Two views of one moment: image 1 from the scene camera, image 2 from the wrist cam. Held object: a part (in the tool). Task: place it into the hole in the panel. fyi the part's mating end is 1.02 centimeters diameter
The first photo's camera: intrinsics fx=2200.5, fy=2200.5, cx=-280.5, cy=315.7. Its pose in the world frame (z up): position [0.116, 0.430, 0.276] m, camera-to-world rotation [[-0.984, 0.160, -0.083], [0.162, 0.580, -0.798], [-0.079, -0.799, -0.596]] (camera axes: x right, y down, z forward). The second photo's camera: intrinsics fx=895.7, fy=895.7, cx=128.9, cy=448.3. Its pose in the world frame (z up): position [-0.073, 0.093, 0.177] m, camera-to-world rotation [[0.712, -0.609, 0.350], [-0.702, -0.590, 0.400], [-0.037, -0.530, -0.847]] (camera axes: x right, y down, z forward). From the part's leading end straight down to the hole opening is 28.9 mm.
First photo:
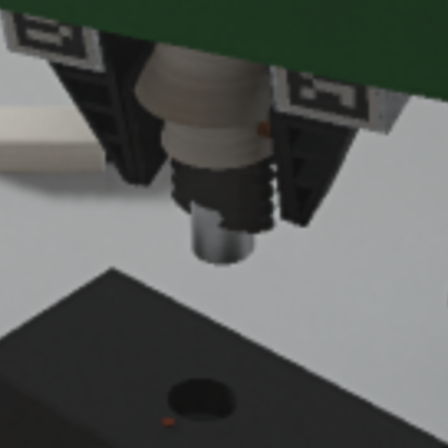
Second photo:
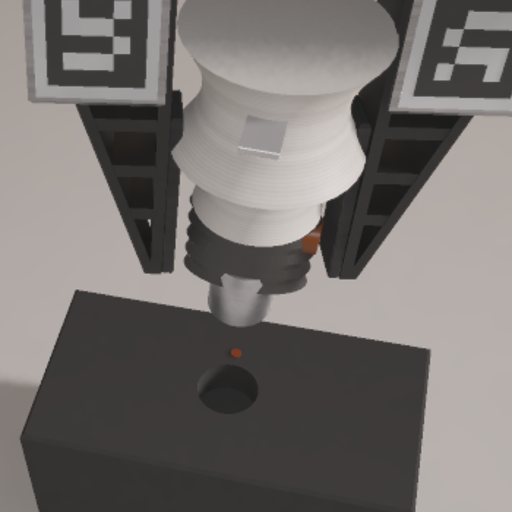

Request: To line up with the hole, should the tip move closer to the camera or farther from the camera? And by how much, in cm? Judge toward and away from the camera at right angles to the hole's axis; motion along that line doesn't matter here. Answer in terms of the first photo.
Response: Closer, 0.37 cm
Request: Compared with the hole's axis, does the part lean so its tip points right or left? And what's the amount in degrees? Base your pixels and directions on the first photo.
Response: Right, 4 deg
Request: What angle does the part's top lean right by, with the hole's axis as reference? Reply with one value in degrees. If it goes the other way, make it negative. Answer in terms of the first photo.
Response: -4
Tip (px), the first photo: (222, 247)
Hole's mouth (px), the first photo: (202, 399)
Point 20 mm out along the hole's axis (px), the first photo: (208, 304)
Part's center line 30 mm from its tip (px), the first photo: (220, 88)
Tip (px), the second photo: (238, 304)
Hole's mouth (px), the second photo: (227, 388)
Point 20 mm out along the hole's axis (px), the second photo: (234, 320)
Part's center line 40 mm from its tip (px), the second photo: (277, 82)
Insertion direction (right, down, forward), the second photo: [0.04, 0.53, 0.85]
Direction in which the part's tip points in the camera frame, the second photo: [-0.02, 0.56, 0.83]
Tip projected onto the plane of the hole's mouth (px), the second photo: (228, 406)
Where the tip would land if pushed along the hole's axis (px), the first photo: (213, 386)
